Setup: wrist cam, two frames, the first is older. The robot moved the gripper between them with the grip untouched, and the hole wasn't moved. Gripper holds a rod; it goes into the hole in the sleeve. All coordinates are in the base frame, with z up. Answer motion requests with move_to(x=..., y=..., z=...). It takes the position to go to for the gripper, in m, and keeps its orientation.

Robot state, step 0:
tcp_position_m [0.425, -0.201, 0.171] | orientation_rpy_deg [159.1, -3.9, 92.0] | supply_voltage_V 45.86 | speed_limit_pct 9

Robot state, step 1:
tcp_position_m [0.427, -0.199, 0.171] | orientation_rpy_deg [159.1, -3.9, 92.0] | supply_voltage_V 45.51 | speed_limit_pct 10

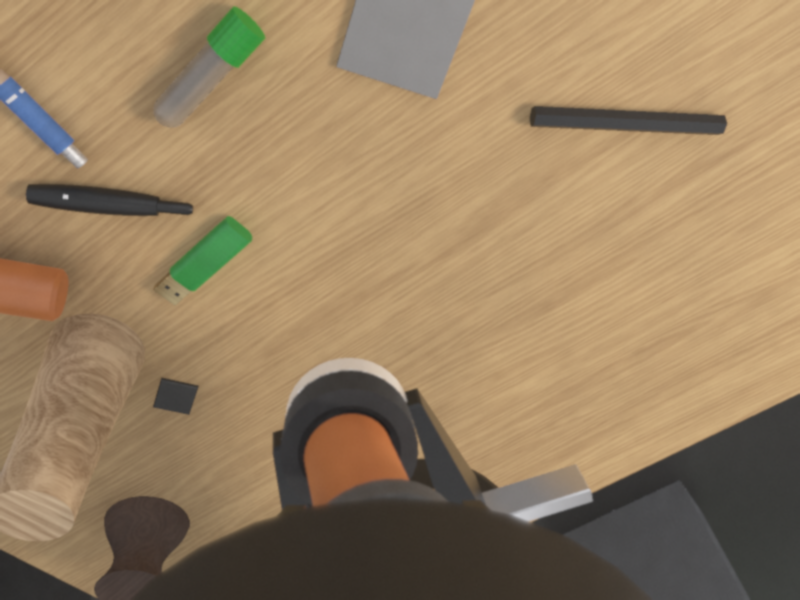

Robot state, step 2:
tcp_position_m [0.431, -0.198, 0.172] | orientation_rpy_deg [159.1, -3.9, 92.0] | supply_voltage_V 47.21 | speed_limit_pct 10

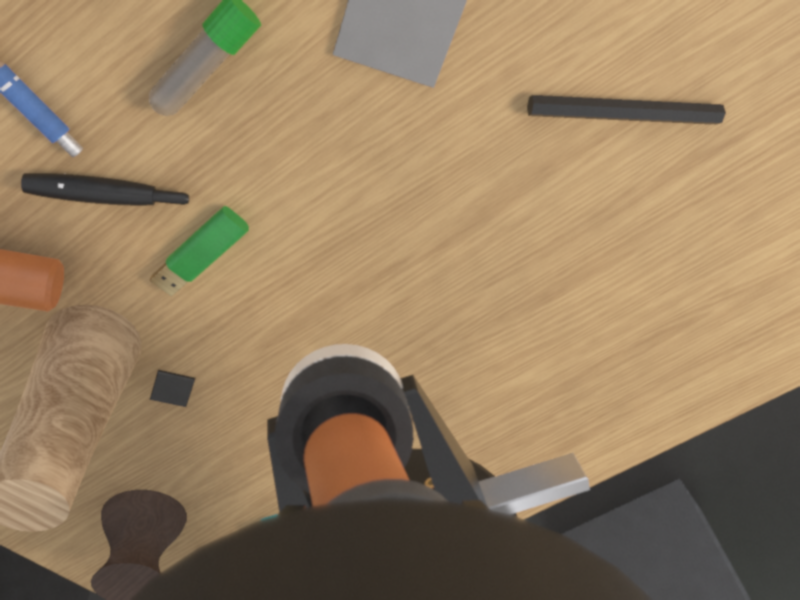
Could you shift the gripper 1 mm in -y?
move_to(x=0.431, y=-0.199, z=0.172)
